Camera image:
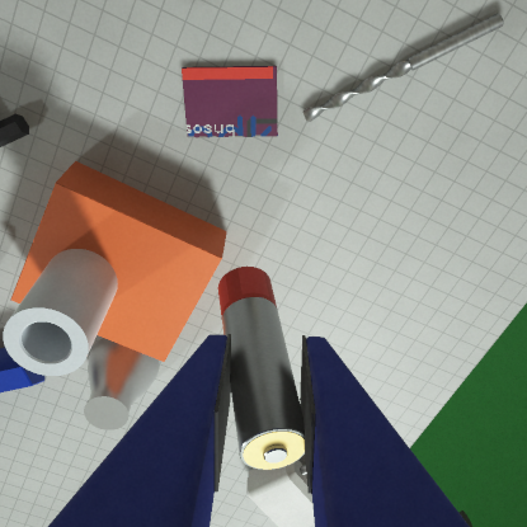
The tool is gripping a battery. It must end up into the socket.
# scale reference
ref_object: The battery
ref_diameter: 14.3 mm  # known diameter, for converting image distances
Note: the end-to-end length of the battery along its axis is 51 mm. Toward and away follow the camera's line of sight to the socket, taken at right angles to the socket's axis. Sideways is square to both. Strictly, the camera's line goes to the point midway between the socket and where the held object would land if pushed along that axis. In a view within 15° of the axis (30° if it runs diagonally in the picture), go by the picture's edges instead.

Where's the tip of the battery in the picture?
(244, 285)
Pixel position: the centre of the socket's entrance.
(45, 343)
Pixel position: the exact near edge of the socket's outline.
(51, 324)
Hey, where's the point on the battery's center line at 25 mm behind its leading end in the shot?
(257, 356)
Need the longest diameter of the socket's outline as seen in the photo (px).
51
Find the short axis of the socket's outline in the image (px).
38
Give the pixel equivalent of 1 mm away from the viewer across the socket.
2.6
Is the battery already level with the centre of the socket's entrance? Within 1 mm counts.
No
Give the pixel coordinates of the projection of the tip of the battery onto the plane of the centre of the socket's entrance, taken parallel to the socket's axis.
(246, 267)
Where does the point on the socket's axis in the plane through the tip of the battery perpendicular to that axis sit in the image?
(34, 363)
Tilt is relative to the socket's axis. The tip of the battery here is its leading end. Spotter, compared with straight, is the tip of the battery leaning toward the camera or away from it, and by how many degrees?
Toward the camera, 7°
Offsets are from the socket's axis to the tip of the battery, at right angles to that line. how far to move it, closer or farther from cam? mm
farther, 47 mm
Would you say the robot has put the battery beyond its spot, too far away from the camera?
No
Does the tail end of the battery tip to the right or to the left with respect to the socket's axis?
Right
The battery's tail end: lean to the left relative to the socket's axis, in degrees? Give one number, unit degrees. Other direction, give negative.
-13
